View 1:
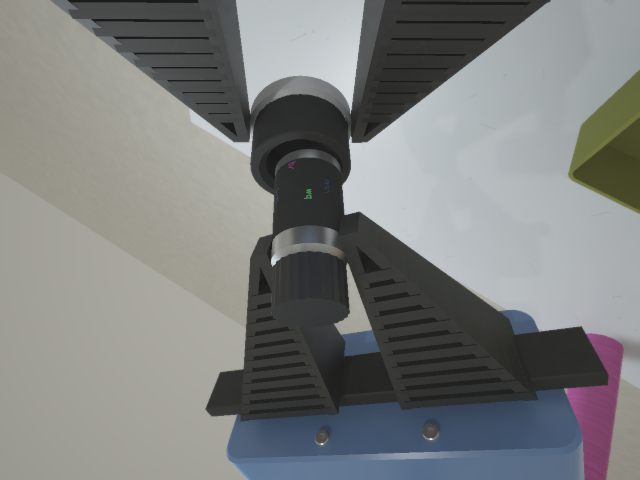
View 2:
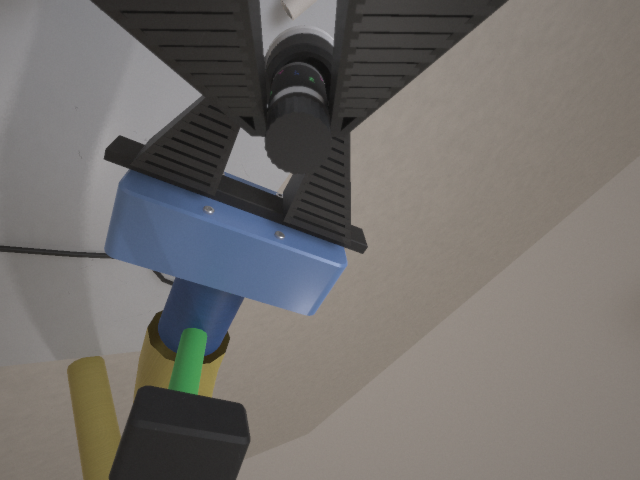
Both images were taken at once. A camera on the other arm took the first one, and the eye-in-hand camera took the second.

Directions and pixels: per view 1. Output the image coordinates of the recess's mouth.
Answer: (300, 170)
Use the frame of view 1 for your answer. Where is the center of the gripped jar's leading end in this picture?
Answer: (308, 168)
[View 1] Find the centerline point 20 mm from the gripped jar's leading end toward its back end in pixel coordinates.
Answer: (308, 221)
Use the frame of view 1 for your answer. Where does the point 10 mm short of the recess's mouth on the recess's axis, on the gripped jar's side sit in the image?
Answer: (300, 195)
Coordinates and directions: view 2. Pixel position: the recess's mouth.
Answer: (304, 88)
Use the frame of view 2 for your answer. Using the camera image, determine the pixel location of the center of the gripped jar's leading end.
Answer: (298, 88)
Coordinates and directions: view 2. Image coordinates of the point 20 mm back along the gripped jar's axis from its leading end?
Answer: (298, 108)
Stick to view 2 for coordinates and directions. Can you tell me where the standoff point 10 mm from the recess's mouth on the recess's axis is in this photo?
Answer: (305, 98)
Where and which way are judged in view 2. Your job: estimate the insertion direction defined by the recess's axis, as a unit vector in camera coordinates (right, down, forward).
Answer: [-0.02, -0.64, 0.77]
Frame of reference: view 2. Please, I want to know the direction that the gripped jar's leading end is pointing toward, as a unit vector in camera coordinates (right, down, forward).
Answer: [-0.02, -0.64, 0.77]
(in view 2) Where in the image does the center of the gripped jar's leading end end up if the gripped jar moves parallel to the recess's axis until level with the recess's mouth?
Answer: (298, 88)
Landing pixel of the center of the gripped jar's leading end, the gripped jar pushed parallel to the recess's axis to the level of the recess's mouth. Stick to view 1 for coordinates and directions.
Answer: (308, 167)
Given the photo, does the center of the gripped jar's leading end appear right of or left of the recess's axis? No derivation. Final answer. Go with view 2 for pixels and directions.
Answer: Left
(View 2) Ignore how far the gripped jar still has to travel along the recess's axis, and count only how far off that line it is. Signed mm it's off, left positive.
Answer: 2.5 mm
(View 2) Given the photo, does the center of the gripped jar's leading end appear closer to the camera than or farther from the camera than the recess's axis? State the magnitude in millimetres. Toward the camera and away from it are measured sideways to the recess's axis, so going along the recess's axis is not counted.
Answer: 0.0 mm
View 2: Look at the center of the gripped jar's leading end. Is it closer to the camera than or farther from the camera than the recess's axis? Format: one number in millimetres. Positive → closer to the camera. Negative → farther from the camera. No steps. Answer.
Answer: 0.0
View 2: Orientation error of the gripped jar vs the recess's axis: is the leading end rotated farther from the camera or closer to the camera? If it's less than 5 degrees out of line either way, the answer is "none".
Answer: none
